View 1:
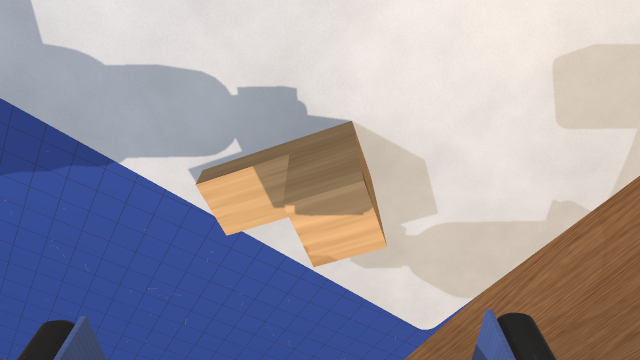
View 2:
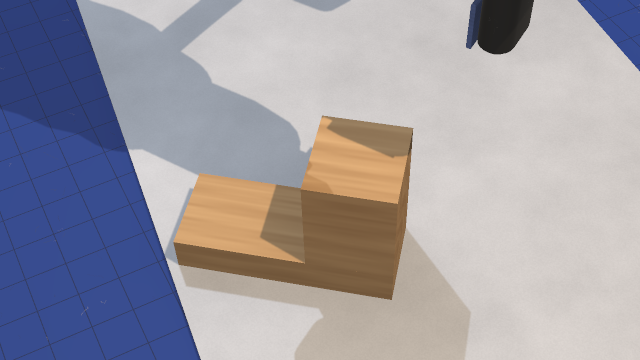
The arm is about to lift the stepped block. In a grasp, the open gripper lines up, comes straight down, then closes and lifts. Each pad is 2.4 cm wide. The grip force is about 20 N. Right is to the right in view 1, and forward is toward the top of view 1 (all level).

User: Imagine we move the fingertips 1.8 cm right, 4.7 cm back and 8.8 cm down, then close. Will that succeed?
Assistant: No.
